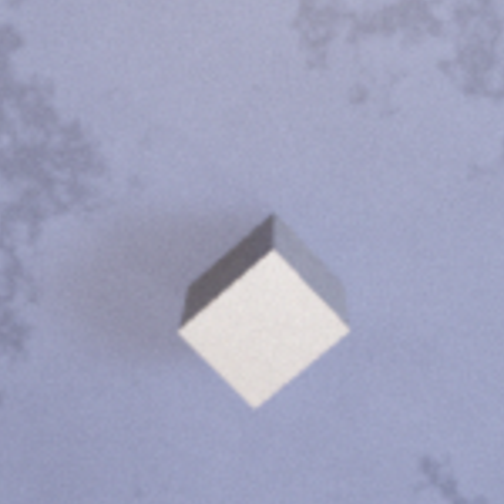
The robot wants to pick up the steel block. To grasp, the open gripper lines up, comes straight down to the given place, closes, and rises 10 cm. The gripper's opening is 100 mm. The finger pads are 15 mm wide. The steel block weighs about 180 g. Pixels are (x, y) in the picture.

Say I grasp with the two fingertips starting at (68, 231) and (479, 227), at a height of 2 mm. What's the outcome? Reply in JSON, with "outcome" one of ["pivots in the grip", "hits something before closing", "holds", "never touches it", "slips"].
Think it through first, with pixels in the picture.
Way in: clear.
The fingers overlap it by 28 mm from their tips.
They meet a corner or a slope.
That's too steep for friction to hold.
Answer: {"outcome": "slips"}
